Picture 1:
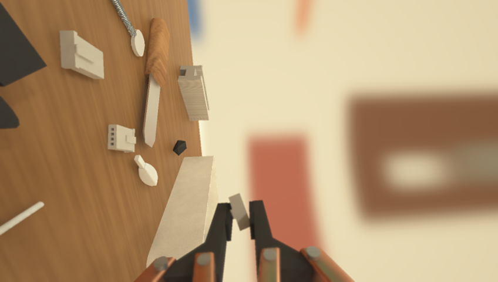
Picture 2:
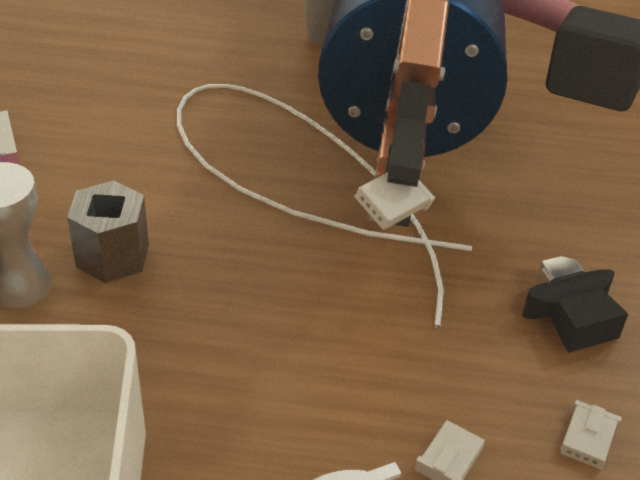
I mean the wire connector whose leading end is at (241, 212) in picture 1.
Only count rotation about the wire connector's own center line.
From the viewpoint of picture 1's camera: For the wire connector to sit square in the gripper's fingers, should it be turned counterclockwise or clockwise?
Clockwise

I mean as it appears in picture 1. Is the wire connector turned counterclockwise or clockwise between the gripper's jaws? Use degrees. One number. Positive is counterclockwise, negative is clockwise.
18
